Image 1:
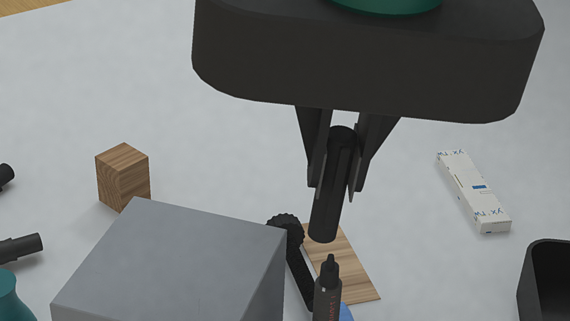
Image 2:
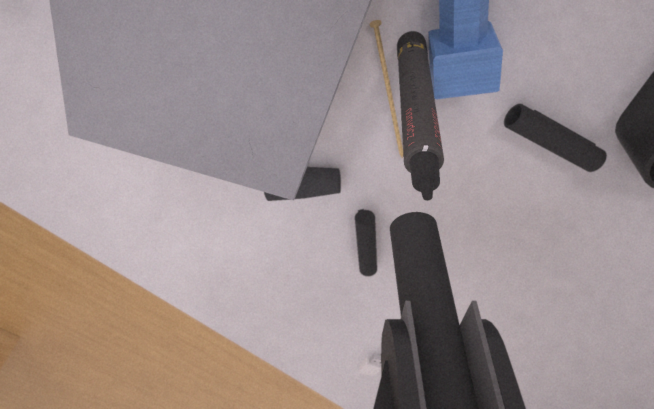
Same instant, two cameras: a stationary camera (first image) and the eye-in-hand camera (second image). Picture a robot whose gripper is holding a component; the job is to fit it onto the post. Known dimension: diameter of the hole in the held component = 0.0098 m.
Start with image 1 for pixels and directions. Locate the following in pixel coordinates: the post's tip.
(331, 255)
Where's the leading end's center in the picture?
(321, 234)
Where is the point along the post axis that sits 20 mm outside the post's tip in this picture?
(334, 218)
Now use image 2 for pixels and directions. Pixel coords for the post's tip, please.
(427, 197)
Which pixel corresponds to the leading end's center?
(412, 226)
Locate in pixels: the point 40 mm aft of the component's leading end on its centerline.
(440, 380)
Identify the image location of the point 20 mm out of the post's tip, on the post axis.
(433, 253)
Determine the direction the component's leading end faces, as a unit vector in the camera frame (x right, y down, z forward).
[0.00, -0.74, 0.67]
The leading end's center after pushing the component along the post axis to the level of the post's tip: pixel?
(410, 196)
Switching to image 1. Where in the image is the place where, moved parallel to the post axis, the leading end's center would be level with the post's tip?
(320, 255)
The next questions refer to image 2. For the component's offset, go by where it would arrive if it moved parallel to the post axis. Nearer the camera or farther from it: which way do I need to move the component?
Farther from it.
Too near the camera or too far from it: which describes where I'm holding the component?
Too near the camera.
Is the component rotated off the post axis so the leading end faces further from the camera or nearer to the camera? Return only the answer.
nearer
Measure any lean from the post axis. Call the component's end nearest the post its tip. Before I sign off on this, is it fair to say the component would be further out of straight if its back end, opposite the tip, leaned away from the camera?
Yes
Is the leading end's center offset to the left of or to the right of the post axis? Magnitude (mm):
left, 5 mm
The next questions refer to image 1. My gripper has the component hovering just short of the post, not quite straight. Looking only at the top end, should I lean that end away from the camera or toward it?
Away from the camera.
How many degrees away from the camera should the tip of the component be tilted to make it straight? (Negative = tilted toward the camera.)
-2°
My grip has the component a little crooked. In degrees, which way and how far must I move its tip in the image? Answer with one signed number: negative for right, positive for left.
-6°
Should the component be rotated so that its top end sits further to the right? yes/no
no
